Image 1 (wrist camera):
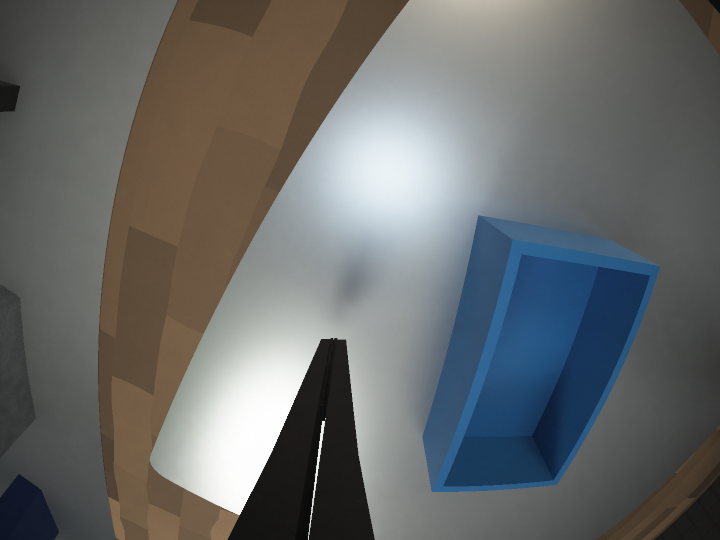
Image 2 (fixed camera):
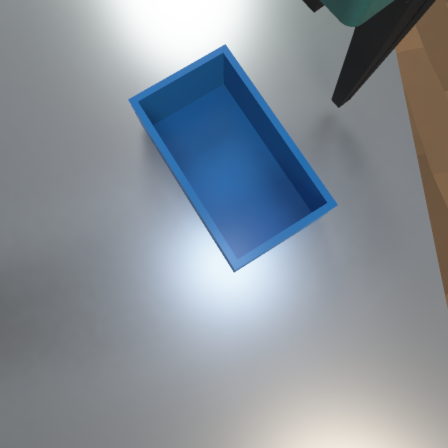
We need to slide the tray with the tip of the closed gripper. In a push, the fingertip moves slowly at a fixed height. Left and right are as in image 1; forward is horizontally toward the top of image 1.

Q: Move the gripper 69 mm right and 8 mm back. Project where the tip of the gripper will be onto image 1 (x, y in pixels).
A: (503, 358)

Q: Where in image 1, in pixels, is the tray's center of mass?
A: (526, 364)

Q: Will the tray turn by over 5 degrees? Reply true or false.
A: false

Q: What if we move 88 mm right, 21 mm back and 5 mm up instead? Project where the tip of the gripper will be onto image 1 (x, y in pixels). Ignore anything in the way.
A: (541, 386)

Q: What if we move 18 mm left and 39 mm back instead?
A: (296, 419)

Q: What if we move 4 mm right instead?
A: (345, 345)

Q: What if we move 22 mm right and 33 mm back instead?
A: (388, 410)

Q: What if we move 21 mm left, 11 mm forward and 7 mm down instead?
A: (280, 311)
